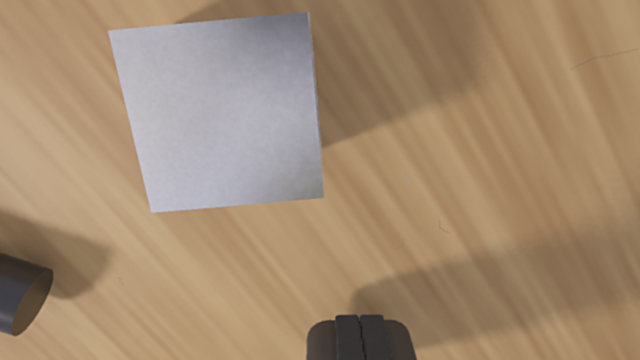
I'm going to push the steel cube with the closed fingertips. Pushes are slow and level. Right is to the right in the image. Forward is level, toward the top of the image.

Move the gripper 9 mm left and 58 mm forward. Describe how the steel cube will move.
It slides, and turns counterclockwise by about 40° (seen from above).

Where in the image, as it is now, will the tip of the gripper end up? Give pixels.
(320, 116)

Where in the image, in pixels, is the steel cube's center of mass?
(238, 102)
